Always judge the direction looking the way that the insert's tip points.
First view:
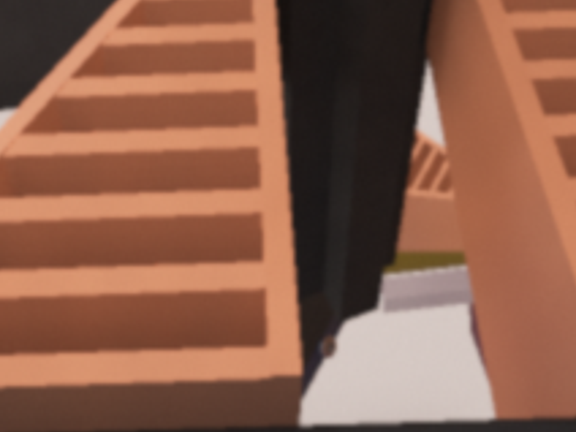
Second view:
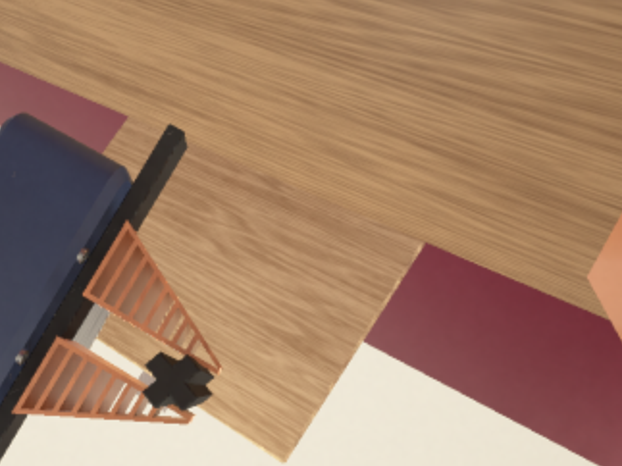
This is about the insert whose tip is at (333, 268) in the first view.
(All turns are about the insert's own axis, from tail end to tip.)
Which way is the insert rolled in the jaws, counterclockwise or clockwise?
counterclockwise
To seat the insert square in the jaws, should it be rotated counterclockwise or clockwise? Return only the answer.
clockwise
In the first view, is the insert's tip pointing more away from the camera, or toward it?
away
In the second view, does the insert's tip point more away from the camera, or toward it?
toward
